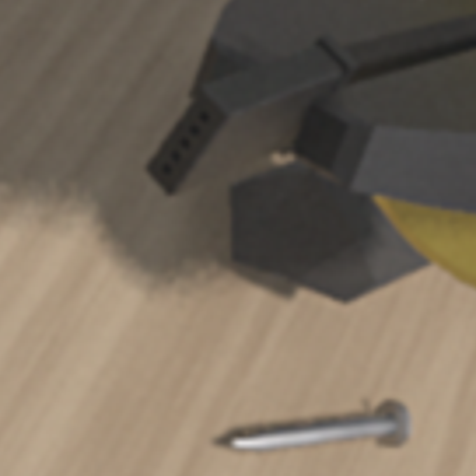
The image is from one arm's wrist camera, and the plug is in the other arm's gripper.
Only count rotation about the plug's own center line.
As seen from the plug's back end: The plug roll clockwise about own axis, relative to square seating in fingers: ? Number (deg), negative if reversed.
-19.4
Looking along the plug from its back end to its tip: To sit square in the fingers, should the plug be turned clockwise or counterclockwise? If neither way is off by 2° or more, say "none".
clockwise
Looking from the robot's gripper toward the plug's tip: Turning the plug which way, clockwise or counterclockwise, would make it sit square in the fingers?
clockwise
